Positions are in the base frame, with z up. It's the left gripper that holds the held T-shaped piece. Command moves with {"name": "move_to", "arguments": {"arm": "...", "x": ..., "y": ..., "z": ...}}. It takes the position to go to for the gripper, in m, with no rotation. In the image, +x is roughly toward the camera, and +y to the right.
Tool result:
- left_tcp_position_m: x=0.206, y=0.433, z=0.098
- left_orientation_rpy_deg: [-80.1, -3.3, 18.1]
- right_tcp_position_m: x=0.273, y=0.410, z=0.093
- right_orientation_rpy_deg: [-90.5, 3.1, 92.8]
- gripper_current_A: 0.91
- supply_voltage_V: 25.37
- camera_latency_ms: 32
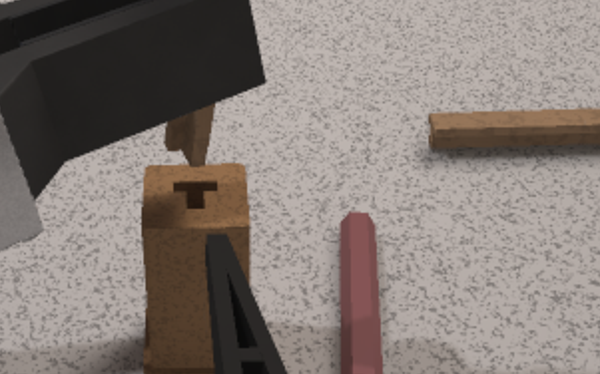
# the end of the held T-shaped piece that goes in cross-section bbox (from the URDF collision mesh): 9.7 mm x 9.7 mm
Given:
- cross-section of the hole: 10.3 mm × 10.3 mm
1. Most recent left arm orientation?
[-80.1, -3.3, 18.1]
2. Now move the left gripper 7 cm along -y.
{"name": "move_to", "arguments": {"arm": "left", "x": 0.206, "y": 0.363, "z": 0.098}}
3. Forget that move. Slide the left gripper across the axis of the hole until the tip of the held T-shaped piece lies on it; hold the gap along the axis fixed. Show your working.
Now at x=0.206, y=0.433, z=0.098
Move by x=-0.001, y=0.001, z=0.000
x: 0.206 - 0.001 = 0.205
y: 0.433 + 0.001 = 0.434
z: 0.098 + 0.000 = 0.098
Final answer: {"name": "move_to", "arguments": {"arm": "left", "x": 0.205, "y": 0.434, "z": 0.098}}
